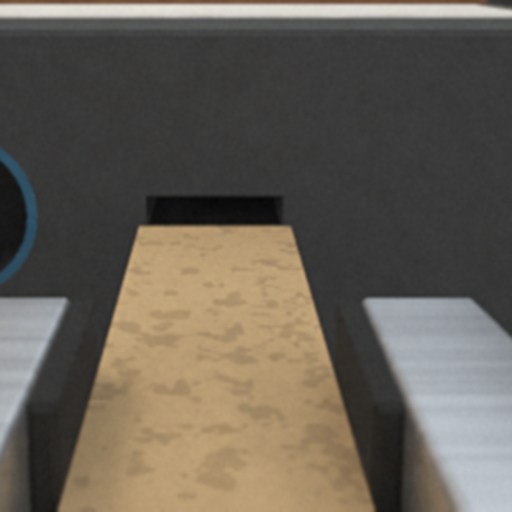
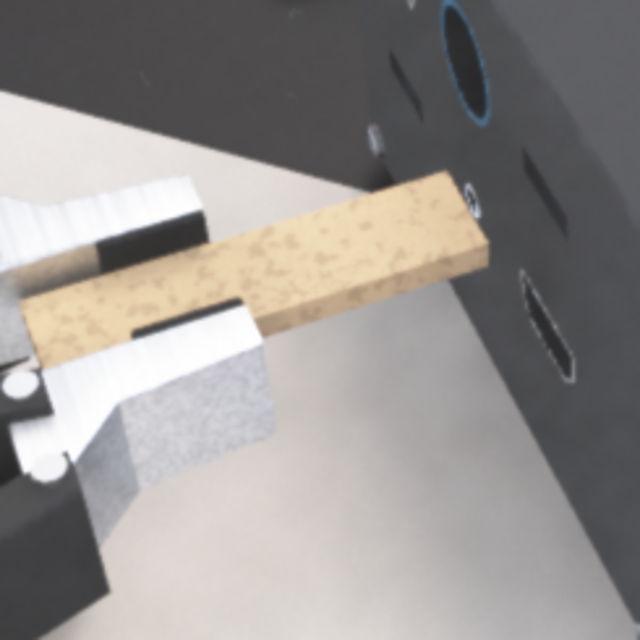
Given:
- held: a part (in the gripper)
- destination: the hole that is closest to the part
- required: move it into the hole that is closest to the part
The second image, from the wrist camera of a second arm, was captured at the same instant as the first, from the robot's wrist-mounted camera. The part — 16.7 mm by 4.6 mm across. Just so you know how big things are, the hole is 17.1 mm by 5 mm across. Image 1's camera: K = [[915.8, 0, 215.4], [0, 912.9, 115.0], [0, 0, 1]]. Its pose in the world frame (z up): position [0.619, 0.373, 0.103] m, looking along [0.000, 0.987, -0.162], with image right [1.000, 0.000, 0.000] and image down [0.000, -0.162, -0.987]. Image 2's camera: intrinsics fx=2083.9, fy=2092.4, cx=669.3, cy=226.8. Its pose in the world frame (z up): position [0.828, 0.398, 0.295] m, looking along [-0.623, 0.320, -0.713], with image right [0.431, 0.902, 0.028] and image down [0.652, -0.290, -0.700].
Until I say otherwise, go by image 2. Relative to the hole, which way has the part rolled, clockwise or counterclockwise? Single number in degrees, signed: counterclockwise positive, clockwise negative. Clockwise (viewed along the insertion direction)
0.0
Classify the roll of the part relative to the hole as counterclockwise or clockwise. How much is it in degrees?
0.0°
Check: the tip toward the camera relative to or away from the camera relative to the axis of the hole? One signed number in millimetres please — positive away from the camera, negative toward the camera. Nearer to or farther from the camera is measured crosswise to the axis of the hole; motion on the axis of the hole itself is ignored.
0.0
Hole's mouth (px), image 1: [214, 215]
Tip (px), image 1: [215, 245]
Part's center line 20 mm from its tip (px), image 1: [215, 312]
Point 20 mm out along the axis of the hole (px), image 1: [214, 266]
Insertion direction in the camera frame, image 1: [0.00, -0.16, 0.99]
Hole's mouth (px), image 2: [544, 193]
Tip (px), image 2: [468, 217]
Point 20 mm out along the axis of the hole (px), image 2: [421, 231]
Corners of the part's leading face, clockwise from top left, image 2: [447, 171], [488, 243], [490, 265], [448, 192]
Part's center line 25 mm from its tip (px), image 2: [309, 267]
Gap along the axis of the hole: 12.5 mm
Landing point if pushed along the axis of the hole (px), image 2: [545, 193]
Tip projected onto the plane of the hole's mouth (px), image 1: [215, 215]
